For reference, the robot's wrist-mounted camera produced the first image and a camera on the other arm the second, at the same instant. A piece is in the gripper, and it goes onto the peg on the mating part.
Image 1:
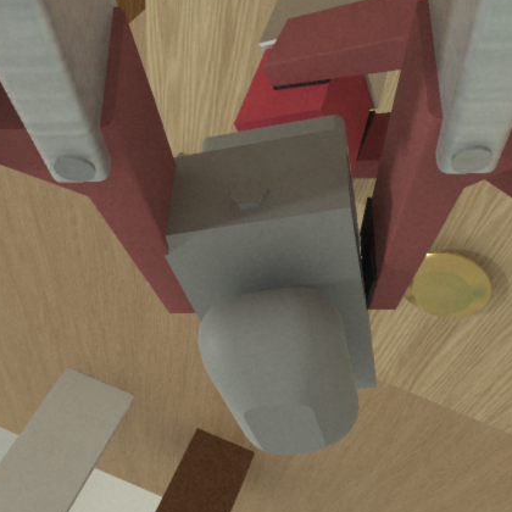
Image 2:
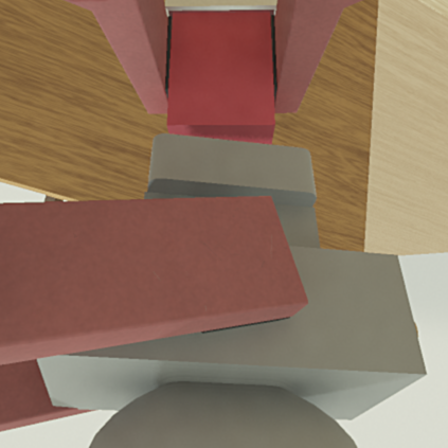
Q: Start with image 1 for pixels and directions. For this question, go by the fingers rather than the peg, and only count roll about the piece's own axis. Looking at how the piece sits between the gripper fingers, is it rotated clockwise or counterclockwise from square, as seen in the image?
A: Counterclockwise

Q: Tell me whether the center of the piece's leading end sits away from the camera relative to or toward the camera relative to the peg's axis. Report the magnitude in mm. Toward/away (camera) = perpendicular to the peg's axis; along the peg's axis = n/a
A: 0.1 mm toward

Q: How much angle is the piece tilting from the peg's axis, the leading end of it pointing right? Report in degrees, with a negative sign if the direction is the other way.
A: -13

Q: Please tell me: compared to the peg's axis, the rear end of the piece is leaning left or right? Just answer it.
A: right

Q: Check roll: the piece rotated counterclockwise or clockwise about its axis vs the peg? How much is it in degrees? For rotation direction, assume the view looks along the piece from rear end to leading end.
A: 11° clockwise

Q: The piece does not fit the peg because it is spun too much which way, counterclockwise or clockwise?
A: clockwise

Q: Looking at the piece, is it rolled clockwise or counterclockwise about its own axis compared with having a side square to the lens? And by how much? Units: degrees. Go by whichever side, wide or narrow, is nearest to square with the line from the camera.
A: 11° counterclockwise

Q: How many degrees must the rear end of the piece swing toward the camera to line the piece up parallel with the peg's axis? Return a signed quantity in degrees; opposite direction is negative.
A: -9

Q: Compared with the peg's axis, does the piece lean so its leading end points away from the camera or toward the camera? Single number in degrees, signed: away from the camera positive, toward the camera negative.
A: +9
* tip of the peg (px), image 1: (293,154)
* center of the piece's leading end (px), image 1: (284,181)
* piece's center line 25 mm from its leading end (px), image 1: (284,264)
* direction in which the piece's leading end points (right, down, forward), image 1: [0.00, -0.82, 0.57]
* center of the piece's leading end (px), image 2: (221,185)
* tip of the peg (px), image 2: (221,146)
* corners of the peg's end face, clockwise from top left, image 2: (166,125), (275,124), (268,164), (177,164)
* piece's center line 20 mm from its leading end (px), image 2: (221,274)
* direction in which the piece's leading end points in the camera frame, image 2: [0.00, -0.76, 0.65]
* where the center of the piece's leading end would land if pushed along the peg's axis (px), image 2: (221,146)
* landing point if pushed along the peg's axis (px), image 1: (293,153)
